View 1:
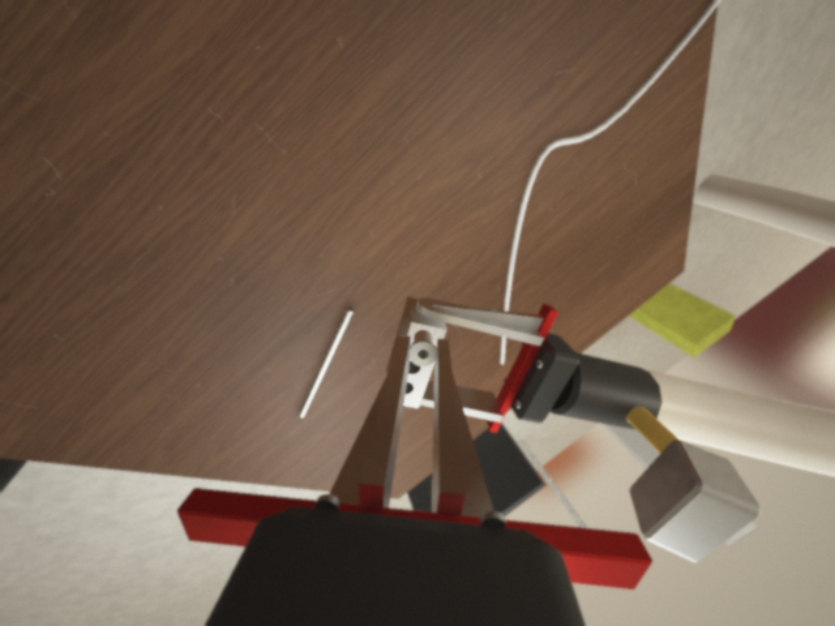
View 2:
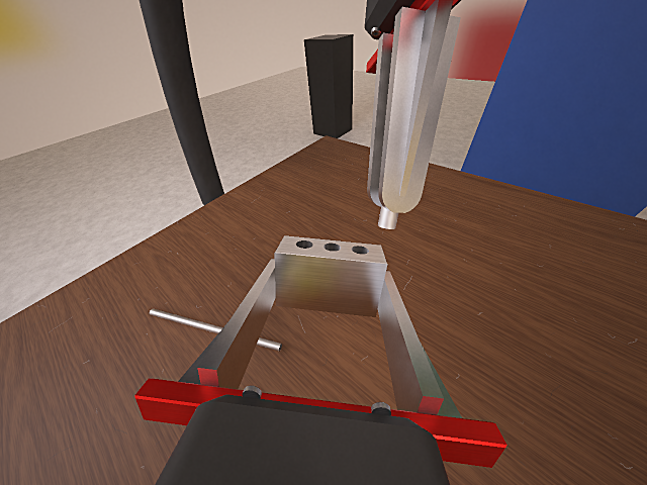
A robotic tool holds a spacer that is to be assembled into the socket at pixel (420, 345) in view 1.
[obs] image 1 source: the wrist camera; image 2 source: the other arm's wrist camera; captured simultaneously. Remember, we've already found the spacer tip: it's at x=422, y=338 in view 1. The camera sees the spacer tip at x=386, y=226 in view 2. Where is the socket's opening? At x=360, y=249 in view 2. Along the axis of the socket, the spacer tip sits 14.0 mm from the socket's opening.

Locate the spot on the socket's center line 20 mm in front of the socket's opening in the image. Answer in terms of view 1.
x=423, y=366
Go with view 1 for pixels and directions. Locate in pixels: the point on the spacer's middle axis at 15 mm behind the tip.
x=423, y=353
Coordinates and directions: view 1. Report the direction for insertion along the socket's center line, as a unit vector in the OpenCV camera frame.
[-0.09, -0.42, 0.90]
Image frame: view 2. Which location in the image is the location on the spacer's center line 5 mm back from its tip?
x=388, y=217
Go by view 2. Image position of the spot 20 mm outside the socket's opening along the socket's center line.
x=365, y=216
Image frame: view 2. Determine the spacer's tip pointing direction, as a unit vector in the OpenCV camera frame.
[-0.11, 0.94, 0.33]
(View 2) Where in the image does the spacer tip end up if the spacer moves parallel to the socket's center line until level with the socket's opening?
x=382, y=249
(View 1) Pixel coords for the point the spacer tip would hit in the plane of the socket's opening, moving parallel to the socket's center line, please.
x=420, y=325
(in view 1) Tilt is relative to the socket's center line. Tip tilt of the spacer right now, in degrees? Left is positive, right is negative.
-5°
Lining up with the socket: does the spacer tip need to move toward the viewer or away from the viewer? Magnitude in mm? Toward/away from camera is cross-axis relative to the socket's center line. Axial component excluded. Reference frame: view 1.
away, 13.2 mm
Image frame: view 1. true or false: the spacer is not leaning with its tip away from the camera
false
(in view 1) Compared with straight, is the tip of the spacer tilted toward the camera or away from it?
The tip is tilted 4° away from the camera.
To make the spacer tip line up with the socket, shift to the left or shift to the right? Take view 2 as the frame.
left
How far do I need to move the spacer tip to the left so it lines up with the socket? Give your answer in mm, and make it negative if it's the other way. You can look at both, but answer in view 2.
12.0
